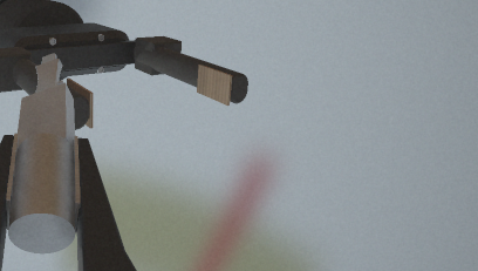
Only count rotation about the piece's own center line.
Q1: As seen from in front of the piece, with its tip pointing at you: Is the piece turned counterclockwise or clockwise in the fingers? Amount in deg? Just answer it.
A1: Clockwise, 26 degrees

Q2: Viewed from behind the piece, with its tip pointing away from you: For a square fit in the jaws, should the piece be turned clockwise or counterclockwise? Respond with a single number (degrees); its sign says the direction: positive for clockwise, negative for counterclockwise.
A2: 26
